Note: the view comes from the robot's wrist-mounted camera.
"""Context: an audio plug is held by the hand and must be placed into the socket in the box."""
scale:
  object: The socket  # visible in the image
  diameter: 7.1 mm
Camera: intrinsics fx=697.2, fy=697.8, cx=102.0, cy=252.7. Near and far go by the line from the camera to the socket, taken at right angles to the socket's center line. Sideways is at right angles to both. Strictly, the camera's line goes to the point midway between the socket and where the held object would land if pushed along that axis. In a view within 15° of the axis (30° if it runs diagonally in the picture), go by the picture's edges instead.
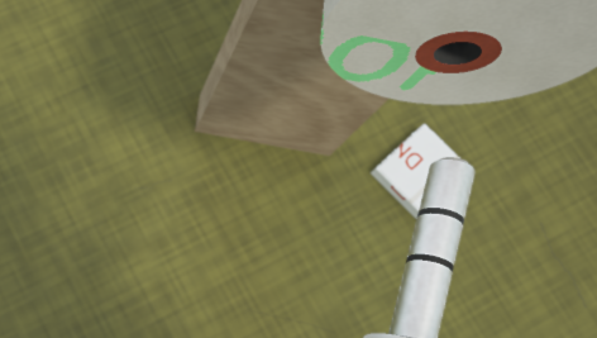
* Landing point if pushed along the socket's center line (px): (458, 43)
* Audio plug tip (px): (453, 164)
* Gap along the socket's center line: 21.0 mm
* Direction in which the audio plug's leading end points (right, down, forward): [0.33, -0.91, 0.24]
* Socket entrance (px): (457, 53)
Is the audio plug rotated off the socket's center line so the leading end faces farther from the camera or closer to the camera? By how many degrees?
Farther, 5°
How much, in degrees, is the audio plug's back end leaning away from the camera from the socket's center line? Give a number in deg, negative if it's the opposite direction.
-5
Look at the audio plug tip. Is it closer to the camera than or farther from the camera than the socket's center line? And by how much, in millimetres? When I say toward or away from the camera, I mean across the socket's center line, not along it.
Closer, 3.0 mm
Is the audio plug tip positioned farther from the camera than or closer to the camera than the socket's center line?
Closer
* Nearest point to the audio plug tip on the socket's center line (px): (451, 171)
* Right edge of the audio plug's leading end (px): (469, 165)
